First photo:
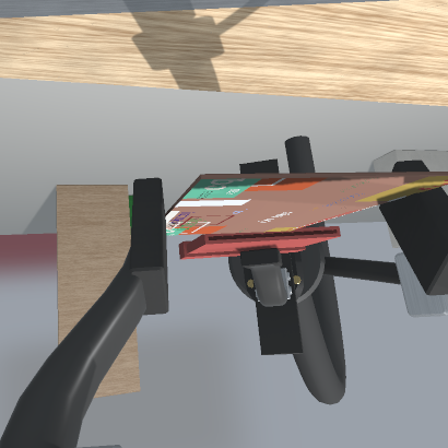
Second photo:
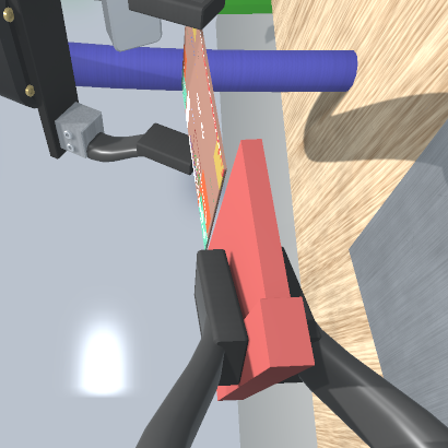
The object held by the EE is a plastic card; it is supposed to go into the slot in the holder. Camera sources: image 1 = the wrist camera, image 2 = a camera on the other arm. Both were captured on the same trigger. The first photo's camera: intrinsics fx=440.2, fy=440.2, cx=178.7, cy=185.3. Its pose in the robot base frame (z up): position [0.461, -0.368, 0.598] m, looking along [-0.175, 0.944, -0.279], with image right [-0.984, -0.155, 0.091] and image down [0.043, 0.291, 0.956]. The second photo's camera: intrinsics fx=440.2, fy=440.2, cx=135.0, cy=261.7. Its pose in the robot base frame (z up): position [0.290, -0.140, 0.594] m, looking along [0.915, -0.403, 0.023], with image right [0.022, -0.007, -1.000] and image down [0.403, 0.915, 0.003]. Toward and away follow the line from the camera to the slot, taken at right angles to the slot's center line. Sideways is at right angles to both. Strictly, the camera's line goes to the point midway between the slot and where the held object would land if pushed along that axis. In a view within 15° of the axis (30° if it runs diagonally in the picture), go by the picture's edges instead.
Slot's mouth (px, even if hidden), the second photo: (228, 207)
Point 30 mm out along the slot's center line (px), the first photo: (309, 221)
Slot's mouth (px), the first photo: (274, 234)

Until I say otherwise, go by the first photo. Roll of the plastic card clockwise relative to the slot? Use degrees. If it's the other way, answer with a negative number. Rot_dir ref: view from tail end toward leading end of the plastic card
1

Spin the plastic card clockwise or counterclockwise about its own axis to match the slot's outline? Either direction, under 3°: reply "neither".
neither
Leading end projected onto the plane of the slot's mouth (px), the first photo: (213, 236)

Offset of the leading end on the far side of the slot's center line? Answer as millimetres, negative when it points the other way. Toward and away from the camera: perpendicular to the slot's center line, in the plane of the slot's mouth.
-23.6

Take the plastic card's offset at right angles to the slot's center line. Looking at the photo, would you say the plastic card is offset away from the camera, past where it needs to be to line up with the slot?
No
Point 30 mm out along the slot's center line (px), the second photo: (216, 119)
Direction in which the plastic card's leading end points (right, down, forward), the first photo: [-0.17, 0.22, 0.96]

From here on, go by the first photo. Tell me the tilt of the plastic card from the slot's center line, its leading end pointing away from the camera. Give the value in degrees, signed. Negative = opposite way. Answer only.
1
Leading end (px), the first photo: (220, 232)
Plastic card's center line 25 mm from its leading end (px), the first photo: (242, 222)
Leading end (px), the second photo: (214, 216)
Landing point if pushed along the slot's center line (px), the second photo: (217, 246)
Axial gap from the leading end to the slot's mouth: 10.8 mm

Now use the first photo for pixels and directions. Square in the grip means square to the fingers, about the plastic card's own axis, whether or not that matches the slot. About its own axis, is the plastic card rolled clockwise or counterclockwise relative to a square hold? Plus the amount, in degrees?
1° clockwise
